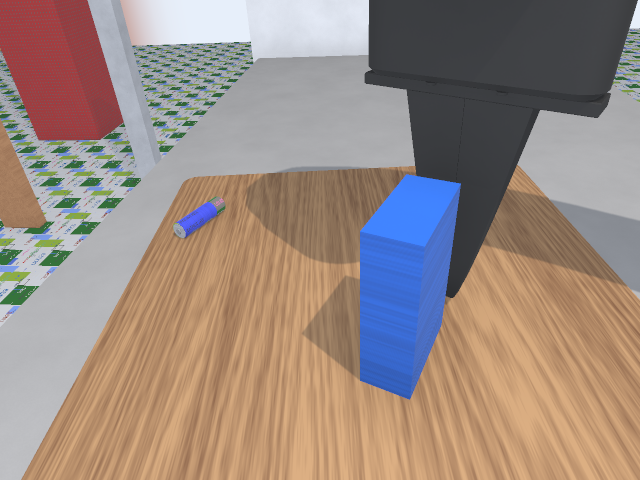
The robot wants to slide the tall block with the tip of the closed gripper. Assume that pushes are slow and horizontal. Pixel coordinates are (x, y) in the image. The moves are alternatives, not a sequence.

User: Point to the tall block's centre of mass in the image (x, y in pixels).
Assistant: (408, 286)

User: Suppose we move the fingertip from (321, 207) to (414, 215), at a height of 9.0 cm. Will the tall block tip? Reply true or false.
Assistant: true

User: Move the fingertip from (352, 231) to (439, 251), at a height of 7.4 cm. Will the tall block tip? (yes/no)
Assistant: yes
